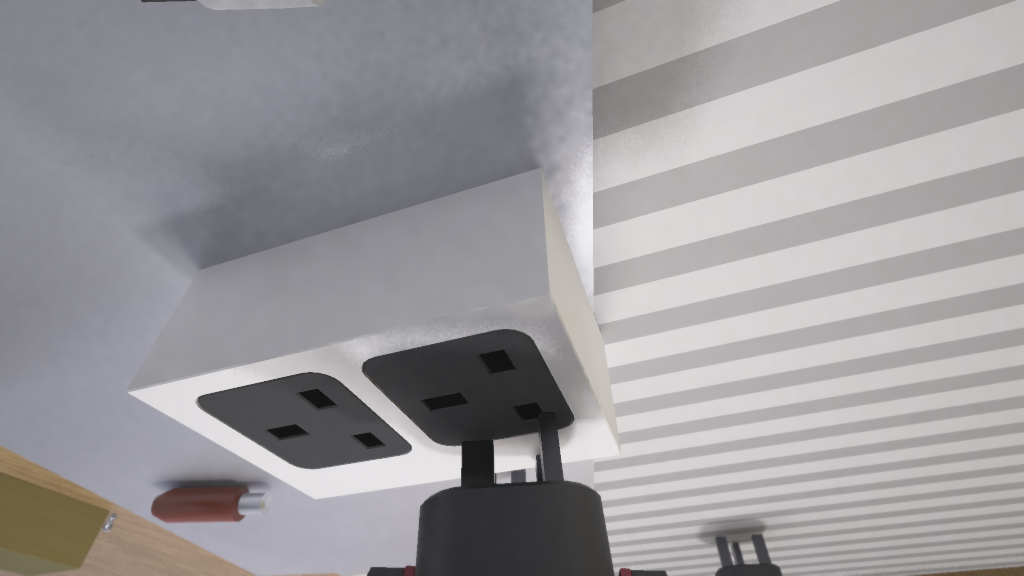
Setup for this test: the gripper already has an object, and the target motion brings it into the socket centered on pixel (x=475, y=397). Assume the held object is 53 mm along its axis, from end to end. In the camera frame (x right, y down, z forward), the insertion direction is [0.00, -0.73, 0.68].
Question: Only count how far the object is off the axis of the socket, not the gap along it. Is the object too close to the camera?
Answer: No.
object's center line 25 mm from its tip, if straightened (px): (506, 547)
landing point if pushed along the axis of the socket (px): (507, 437)
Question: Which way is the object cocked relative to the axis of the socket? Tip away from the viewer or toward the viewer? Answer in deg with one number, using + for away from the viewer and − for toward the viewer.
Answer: 1
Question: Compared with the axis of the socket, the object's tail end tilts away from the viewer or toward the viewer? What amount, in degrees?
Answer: toward, 1°
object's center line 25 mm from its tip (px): (512, 547)
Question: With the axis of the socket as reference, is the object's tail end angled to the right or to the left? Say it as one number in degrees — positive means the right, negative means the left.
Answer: 3
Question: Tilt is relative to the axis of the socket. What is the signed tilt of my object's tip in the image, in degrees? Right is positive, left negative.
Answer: -3°
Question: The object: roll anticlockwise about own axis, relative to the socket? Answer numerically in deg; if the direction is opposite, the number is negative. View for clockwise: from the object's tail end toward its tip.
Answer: -19
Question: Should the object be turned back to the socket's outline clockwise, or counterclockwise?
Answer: counterclockwise
